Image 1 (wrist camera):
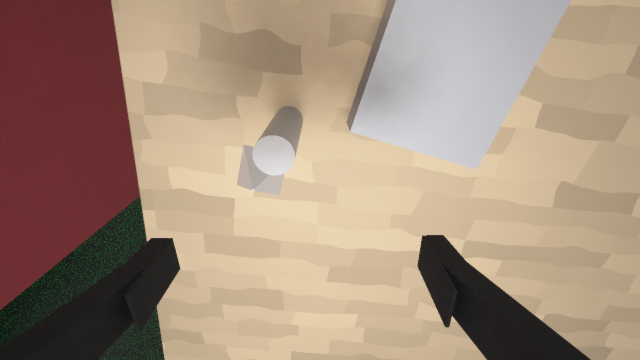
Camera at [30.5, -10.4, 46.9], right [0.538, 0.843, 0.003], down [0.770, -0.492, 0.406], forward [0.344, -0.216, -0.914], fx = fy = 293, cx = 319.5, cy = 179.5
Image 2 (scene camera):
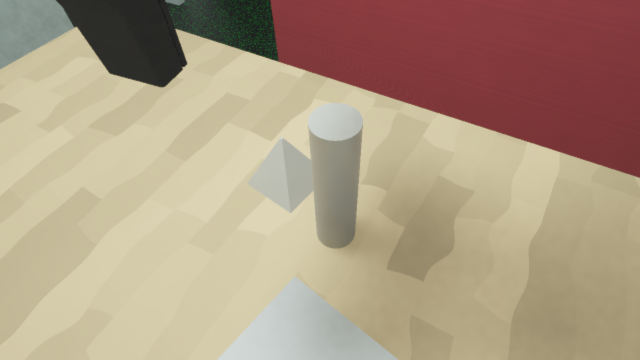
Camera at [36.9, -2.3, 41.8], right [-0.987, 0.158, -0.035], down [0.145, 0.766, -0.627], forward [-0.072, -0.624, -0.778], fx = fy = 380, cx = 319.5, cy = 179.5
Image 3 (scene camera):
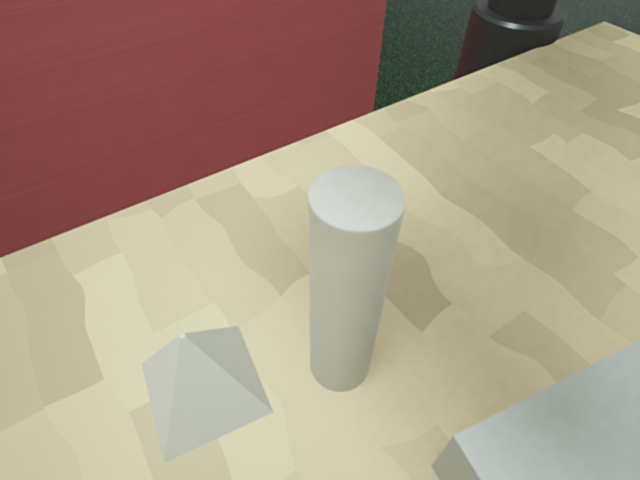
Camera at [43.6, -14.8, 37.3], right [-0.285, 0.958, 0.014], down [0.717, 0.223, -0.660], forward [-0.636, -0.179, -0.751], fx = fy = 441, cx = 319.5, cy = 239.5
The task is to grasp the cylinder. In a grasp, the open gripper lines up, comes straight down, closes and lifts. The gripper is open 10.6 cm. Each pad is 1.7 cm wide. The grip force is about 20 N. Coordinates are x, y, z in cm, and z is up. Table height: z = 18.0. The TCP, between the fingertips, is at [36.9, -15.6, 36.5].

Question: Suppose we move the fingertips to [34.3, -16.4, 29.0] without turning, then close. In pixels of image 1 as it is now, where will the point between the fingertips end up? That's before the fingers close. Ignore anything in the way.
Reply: [272, 157]

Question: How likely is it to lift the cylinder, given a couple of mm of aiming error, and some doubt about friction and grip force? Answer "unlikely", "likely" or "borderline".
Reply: unlikely
